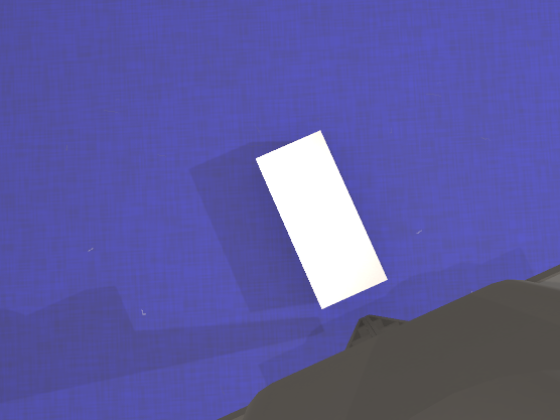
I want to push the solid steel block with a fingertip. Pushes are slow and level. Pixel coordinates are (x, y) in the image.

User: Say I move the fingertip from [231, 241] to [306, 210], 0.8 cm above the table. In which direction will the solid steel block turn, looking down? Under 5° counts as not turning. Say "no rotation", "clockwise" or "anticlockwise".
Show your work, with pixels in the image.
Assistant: In the image, it goes mostly right.
The center of mass is at [320, 219].
The push's line passes above the center of mass.
Pushing right, above the center of mass, turns it clockwise.
Answer: clockwise
